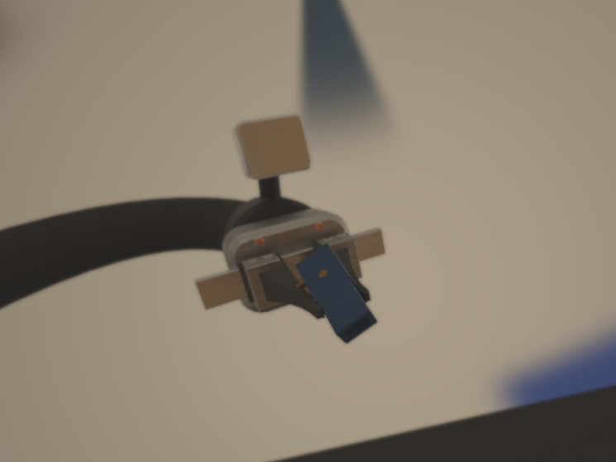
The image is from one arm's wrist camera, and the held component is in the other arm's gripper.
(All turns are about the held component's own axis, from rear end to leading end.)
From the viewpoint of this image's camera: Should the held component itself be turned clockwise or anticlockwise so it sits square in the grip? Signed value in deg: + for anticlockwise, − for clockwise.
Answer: -25.4
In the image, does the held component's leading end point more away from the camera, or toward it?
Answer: Toward
